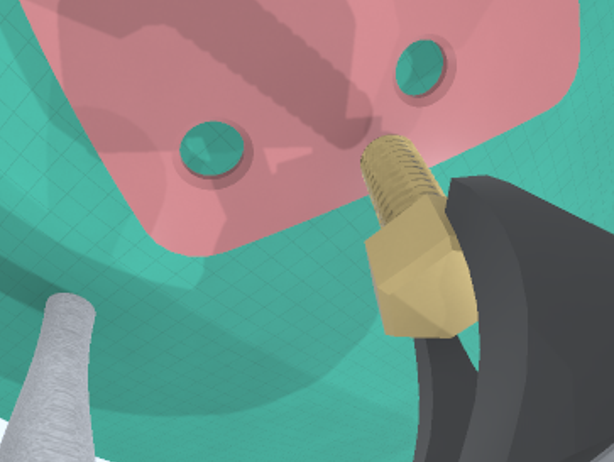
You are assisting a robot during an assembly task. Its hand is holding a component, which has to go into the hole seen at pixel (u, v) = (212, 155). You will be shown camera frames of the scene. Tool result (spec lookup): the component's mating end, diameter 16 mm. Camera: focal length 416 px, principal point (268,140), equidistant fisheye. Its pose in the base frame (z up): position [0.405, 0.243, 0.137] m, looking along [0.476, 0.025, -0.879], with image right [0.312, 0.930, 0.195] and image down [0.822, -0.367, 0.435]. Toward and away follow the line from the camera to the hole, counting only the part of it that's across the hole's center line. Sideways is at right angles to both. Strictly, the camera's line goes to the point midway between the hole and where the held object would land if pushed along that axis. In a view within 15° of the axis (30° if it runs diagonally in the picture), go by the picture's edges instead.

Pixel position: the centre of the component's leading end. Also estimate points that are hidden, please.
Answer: (388,159)
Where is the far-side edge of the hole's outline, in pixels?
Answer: (229,178)
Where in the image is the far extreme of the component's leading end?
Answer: (396,180)
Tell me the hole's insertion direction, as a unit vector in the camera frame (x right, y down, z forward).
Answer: [-0.20, -0.44, 0.88]
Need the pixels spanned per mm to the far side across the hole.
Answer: 3.6
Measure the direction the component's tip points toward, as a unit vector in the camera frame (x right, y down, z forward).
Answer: [0.00, -0.46, 0.89]
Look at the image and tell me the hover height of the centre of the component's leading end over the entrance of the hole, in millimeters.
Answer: 7.0
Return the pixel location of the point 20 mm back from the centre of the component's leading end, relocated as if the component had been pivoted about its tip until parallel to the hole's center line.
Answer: (425,201)
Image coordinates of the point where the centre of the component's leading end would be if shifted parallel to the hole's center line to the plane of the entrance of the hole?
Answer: (377,147)
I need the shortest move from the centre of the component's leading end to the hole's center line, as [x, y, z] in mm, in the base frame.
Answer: [-16.6, -41.7, 0.0]
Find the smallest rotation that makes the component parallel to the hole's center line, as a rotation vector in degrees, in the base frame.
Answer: [-11, 2, 0]
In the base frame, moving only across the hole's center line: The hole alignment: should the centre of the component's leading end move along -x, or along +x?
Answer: -x
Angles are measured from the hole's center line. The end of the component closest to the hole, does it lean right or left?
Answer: It leans right.
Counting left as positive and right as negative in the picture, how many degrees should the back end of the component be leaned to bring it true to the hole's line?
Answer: -10°
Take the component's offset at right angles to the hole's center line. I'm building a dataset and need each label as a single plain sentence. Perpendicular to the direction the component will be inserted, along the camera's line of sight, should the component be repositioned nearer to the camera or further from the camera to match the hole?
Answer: It should be repositioned nearer to the camera.
